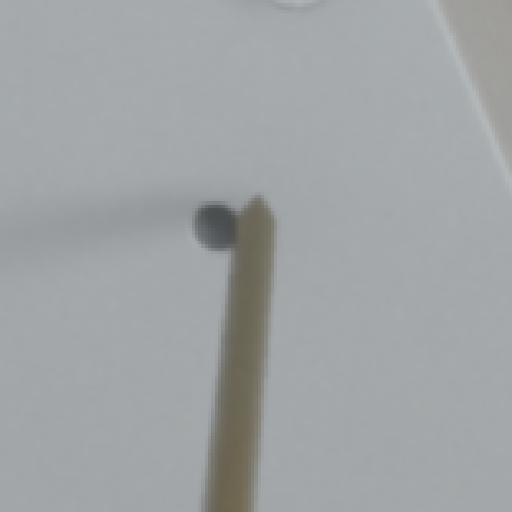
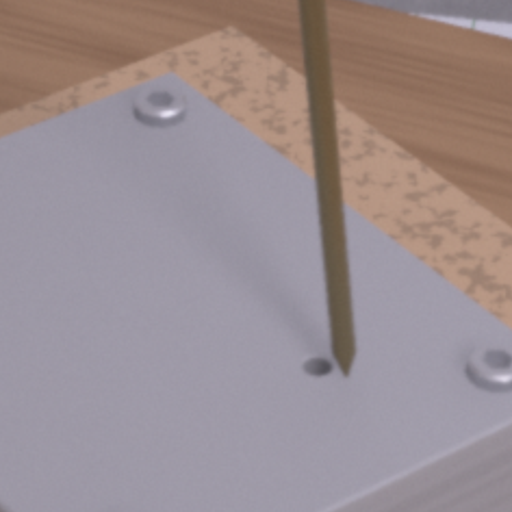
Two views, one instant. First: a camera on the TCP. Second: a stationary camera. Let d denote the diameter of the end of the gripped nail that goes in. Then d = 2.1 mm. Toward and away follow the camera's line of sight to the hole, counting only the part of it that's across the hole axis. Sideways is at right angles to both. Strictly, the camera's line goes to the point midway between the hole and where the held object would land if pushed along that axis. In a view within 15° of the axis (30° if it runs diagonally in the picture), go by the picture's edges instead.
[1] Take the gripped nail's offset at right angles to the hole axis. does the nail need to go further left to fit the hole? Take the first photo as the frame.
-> yes
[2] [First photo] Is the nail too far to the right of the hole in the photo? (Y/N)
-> Y
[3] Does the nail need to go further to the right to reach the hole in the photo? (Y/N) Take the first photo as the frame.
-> N
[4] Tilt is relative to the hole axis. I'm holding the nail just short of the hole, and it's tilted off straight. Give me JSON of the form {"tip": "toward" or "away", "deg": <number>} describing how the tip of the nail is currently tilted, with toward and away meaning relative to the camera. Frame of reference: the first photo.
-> {"tip": "toward", "deg": 5}
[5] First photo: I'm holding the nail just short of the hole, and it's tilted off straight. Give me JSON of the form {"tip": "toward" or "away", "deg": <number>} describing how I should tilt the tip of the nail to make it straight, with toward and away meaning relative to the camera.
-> {"tip": "away", "deg": 5}
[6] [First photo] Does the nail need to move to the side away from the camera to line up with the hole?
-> Yes
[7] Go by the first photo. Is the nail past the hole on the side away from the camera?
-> No
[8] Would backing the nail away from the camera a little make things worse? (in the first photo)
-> No
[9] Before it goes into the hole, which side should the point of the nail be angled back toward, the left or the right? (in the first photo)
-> It should be angled back toward the right.
